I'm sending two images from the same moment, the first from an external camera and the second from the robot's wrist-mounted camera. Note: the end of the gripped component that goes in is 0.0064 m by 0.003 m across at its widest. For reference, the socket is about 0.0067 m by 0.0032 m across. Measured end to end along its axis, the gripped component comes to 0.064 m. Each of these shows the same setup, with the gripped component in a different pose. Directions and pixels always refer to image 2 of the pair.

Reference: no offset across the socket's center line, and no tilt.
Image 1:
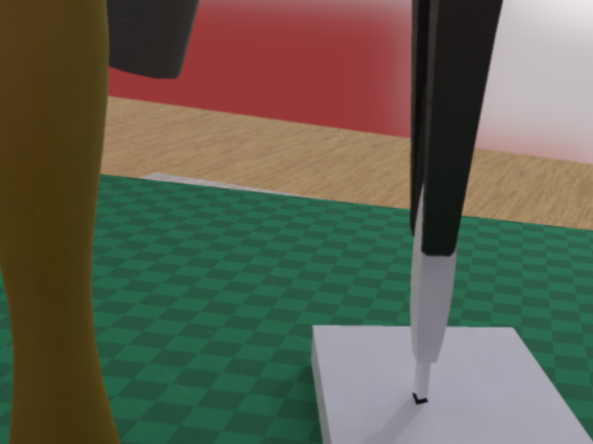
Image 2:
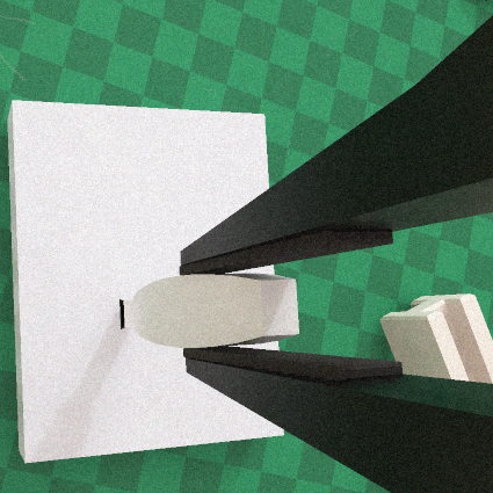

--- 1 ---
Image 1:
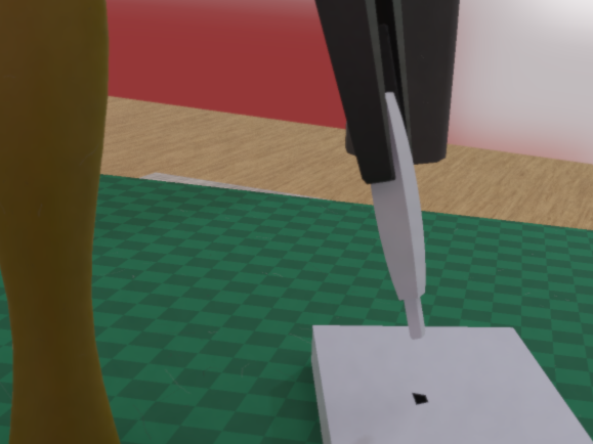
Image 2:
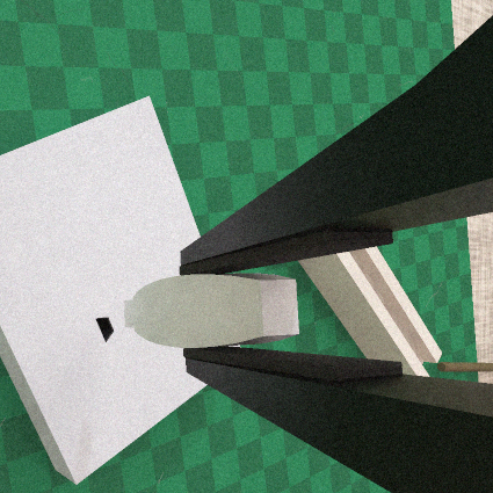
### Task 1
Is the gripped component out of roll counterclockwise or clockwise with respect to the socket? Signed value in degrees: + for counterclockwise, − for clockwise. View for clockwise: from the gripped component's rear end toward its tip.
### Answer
-25.3

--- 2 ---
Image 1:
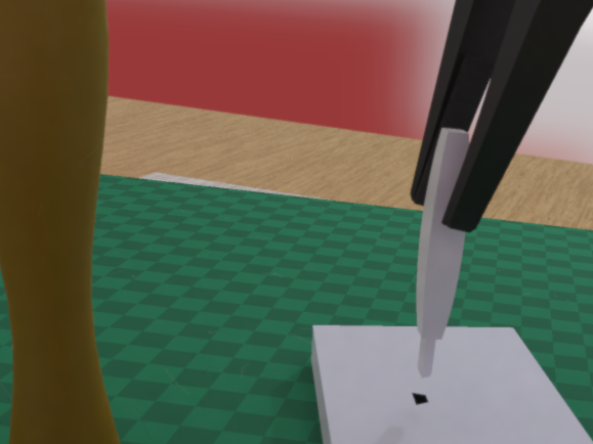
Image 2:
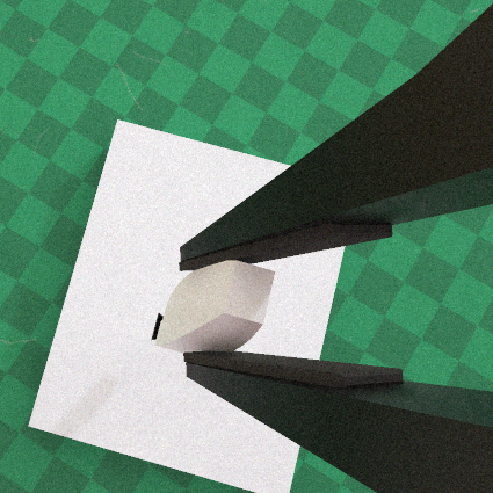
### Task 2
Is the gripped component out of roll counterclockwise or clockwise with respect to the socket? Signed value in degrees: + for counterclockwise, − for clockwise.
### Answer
-0.2

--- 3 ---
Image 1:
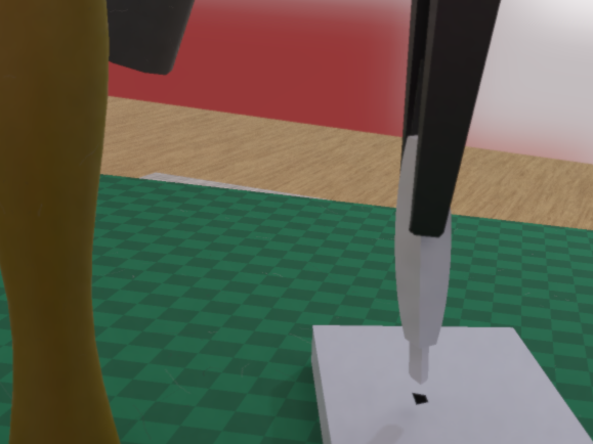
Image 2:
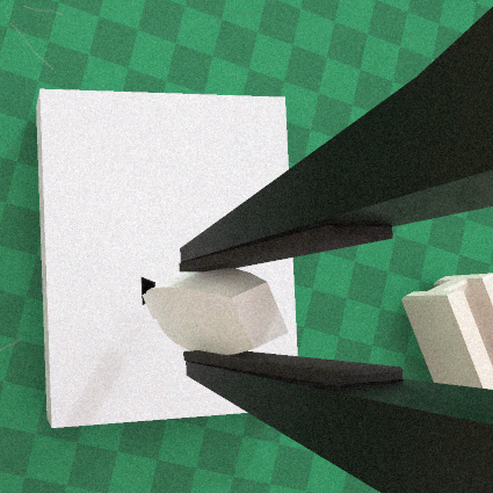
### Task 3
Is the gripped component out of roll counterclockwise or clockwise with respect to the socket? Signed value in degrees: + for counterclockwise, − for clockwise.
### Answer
21.8

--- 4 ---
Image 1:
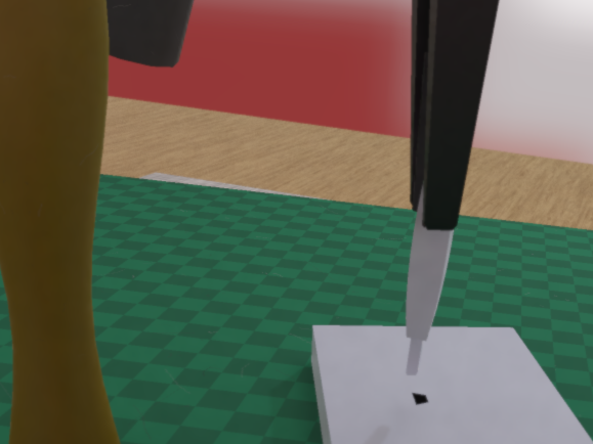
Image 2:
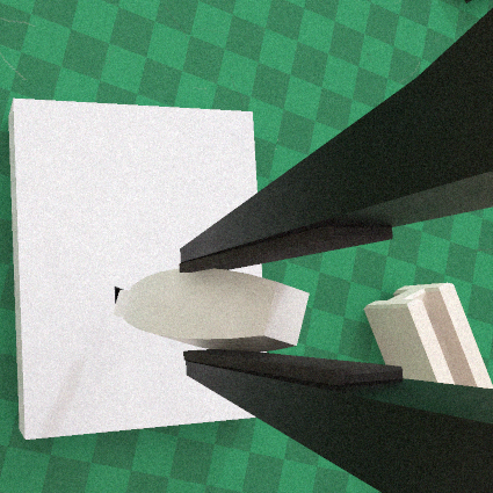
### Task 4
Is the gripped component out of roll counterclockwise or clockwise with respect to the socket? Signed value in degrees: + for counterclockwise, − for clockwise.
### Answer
-18.2

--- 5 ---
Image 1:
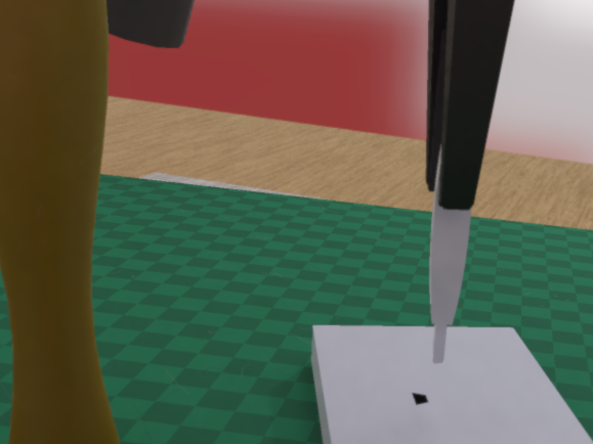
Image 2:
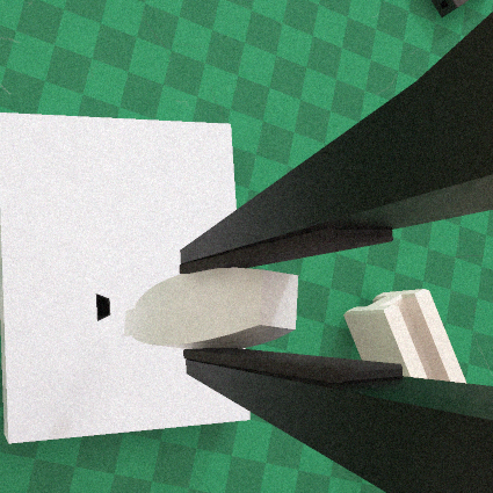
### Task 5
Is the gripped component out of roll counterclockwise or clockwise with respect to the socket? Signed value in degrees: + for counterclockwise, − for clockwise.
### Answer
-9.6
